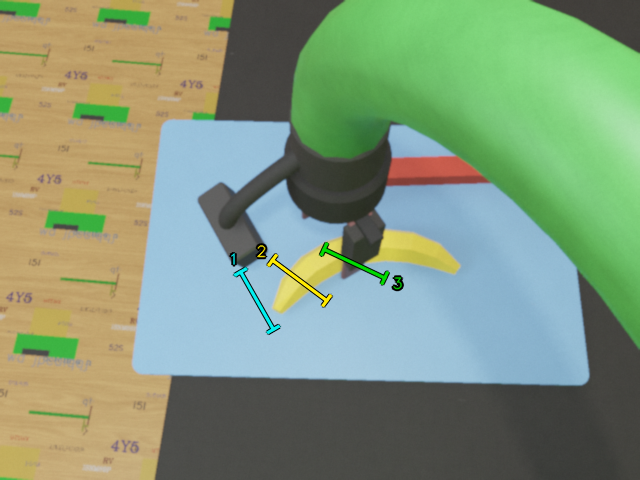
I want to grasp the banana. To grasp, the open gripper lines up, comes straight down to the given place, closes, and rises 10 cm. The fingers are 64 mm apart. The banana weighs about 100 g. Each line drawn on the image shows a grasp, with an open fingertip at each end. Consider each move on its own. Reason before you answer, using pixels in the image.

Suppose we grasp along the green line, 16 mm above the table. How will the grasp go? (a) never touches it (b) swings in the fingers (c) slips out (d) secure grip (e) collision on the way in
Open fingertips: [324, 249] and [384, 278]
Way in: a finger hits the banana at [319, 249].
Answer: e

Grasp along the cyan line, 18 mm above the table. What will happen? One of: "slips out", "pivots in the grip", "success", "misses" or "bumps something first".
Open fingertips: [240, 271] and [273, 329]
Way in: clear.
Between the pads: nothing. They close 8 mm short of it.
Answer: misses
